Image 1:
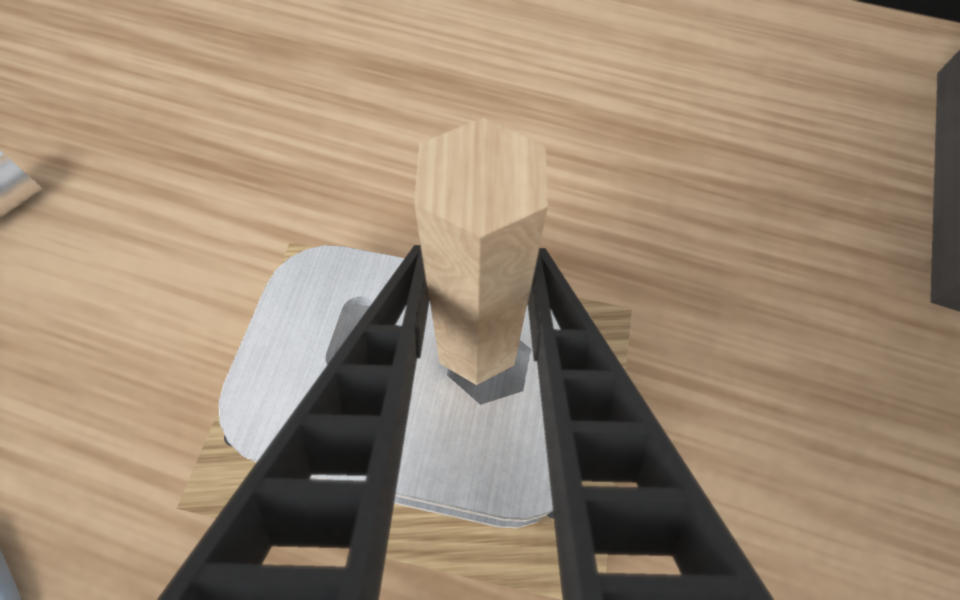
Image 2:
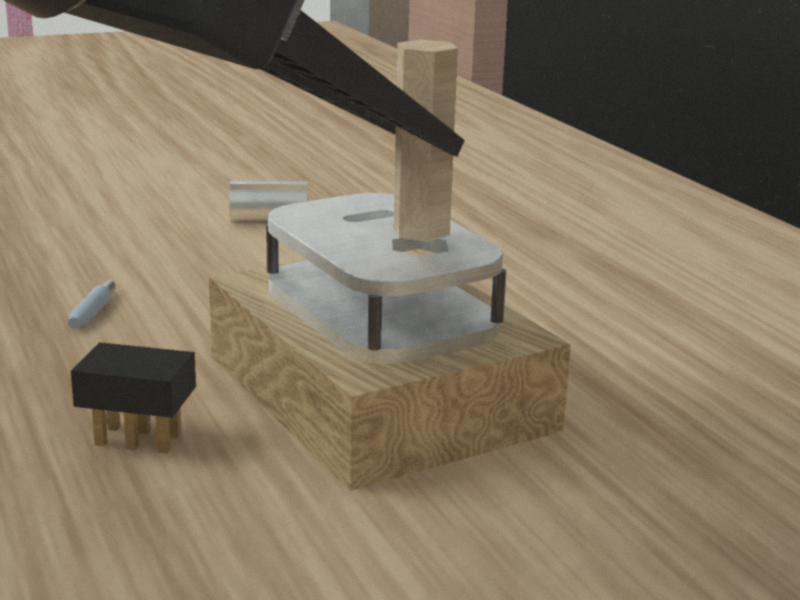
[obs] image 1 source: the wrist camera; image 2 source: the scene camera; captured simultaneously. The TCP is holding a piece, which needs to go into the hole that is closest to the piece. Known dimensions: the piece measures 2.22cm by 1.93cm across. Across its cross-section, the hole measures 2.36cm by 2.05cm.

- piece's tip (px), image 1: (477, 344)
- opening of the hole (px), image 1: (489, 361)
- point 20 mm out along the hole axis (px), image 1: (492, 333)
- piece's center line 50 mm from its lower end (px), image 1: (480, 242)
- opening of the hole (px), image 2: (419, 245)
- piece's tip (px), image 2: (421, 231)
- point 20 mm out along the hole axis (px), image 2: (421, 193)
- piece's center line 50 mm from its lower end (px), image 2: (425, 99)
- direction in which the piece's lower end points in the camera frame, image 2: [-0.03, 0.93, 0.38]
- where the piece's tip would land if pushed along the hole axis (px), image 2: (421, 240)
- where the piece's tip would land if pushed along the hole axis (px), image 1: (477, 349)
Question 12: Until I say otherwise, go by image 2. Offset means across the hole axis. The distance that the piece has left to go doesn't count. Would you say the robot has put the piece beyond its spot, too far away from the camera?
Yes
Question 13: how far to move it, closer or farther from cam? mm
closer, 4.8 mm
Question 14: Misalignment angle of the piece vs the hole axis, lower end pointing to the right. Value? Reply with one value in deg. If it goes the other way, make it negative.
0
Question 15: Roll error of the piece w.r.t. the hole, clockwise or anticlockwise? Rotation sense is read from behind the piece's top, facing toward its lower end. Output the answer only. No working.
anticlockwise
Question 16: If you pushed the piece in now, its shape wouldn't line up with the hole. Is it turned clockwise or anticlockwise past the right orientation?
It's turned anticlockwise past it.
